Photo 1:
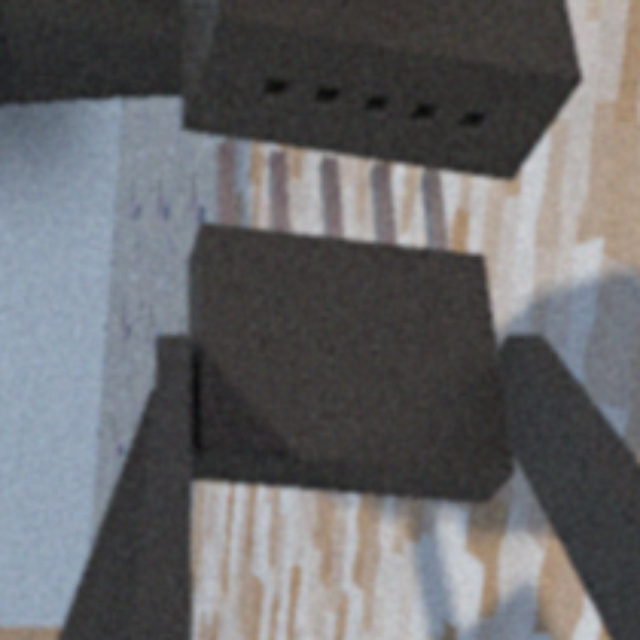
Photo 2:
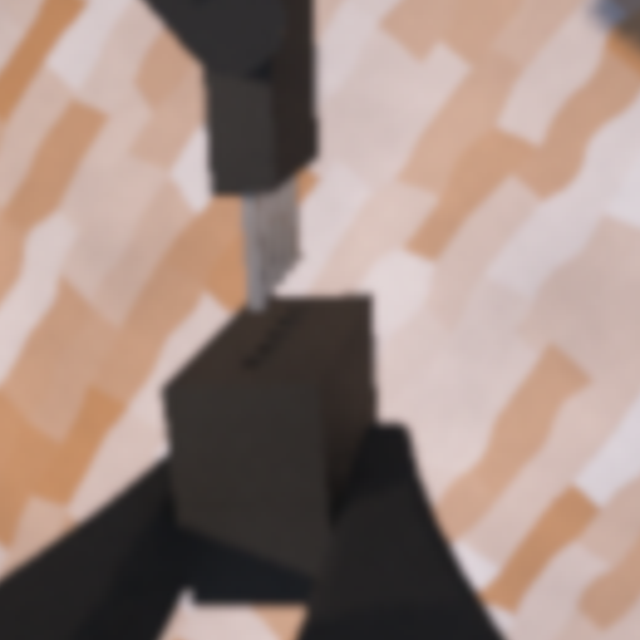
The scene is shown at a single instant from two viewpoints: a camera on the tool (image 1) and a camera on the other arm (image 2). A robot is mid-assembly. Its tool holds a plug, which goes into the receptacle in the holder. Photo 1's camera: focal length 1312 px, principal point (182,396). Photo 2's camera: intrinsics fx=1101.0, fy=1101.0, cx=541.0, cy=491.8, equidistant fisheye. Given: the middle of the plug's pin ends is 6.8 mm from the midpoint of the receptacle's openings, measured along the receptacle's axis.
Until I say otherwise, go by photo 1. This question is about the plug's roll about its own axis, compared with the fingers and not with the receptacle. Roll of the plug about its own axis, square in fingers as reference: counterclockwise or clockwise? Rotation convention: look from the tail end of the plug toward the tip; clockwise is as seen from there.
clockwise

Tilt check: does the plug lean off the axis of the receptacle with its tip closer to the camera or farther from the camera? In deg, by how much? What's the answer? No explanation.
0 deg

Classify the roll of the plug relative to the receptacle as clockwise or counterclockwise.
counterclockwise

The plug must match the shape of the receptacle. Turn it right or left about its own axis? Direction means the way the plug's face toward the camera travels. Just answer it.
right
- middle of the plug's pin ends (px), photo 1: (328,161)
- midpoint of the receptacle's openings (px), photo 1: (377,106)
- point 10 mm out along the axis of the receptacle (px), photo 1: (385,186)
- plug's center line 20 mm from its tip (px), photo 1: (341,338)
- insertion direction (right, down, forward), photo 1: [0.00, -0.87, 0.50]
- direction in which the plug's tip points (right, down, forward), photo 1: [0.00, -0.87, 0.50]
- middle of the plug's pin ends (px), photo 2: (277,283)
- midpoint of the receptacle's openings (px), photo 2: (279,333)
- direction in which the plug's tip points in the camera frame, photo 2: [0.00, 0.91, 0.40]
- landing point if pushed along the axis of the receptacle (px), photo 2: (282,346)
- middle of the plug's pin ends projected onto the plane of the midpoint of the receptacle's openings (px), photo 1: (324,108)
